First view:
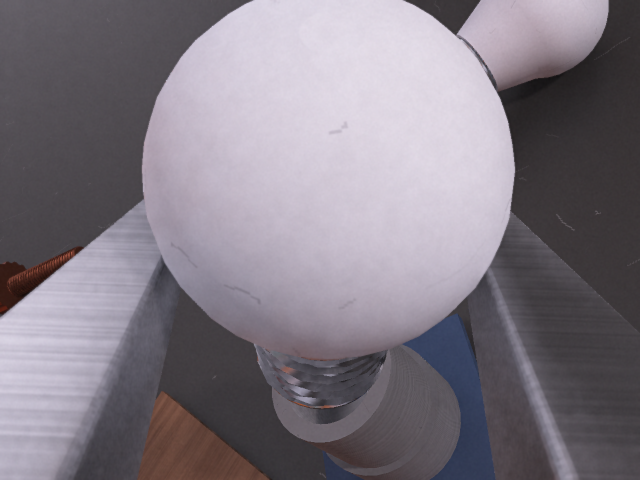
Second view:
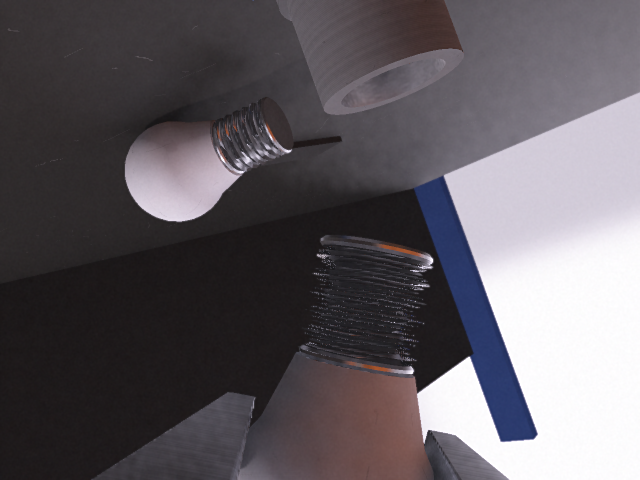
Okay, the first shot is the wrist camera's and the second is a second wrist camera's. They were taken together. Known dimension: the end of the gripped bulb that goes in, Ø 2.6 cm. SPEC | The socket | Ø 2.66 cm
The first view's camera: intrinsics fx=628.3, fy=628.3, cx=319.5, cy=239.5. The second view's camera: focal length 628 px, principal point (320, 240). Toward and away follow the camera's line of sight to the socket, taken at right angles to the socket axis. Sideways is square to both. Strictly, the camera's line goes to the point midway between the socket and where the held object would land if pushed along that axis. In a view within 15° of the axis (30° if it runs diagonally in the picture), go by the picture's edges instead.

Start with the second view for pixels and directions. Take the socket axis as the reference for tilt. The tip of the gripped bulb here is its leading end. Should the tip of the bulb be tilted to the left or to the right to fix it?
The tip should be tilted to the left.

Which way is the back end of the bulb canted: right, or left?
It's canted left.

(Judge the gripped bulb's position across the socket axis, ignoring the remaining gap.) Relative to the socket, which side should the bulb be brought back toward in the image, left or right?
Right

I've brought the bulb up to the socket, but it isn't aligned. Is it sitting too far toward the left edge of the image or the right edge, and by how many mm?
The left edge, 16 mm

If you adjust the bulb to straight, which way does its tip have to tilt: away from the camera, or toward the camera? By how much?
Toward the camera, 8 degrees

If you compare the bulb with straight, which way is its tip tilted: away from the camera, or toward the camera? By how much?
Away from the camera, 8 degrees

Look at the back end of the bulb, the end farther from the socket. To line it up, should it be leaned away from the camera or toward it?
Away

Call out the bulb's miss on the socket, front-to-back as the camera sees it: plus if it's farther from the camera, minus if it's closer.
-15 mm

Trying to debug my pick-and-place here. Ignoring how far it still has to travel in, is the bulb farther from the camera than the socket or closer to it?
Closer

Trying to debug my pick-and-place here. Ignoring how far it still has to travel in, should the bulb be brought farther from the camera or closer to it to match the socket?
Farther
